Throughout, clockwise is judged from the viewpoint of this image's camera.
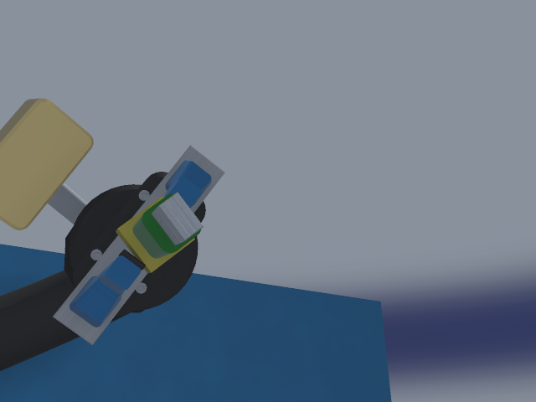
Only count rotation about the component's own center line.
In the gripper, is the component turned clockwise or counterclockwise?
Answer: clockwise
